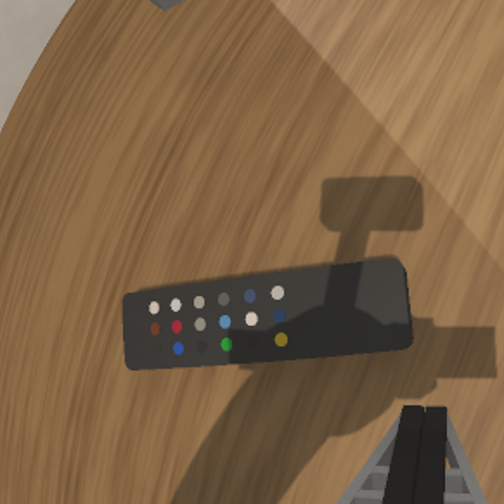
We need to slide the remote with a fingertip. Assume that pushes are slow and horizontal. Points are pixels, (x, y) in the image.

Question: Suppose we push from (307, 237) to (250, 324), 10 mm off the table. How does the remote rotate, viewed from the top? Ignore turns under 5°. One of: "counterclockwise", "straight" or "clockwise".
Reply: clockwise
